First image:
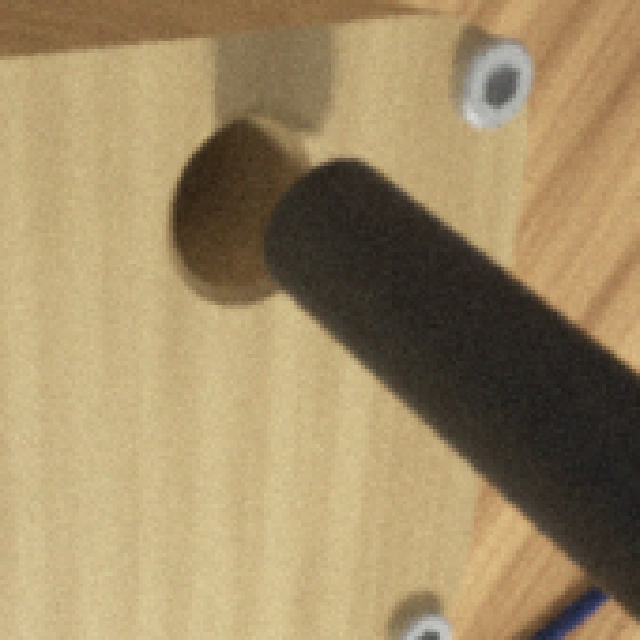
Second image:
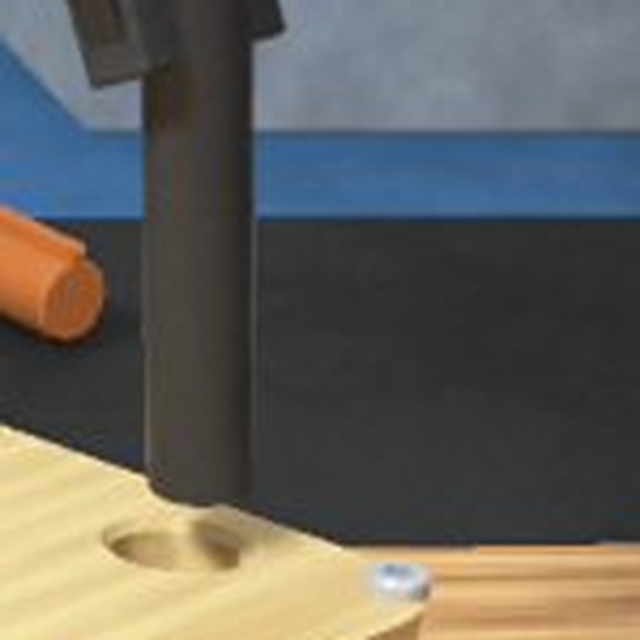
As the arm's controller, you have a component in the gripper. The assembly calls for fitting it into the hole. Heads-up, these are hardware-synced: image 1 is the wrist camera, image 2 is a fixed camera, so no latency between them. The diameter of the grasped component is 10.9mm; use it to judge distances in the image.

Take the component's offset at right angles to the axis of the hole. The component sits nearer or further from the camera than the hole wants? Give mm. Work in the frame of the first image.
Further, 1.7 mm.

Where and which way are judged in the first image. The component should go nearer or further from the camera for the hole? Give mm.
Nearer, 1.7 mm.
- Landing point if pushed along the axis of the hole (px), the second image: (193, 549)
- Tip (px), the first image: (325, 228)

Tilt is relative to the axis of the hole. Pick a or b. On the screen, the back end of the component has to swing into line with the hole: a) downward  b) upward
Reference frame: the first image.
b

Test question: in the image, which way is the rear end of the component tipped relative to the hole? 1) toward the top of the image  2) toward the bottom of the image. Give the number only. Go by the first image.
2

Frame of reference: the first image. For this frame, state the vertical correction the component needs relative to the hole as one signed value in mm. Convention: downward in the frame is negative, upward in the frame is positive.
-1.0 mm
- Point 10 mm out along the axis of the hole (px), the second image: (188, 450)

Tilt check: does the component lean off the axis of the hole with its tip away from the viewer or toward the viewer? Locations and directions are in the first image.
Toward

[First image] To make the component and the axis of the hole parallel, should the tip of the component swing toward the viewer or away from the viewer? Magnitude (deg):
Away, 6°
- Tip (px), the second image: (201, 479)
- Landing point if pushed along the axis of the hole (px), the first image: (273, 204)
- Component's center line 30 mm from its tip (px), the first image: (578, 444)
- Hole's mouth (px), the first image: (252, 208)
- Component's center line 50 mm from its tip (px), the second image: (196, 24)
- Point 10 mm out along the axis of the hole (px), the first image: (321, 241)
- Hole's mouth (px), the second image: (177, 544)

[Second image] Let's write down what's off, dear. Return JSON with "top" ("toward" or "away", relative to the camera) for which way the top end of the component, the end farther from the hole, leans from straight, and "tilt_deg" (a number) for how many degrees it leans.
{"top": "toward", "tilt_deg": 10}

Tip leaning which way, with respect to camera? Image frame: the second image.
Away from the camera.
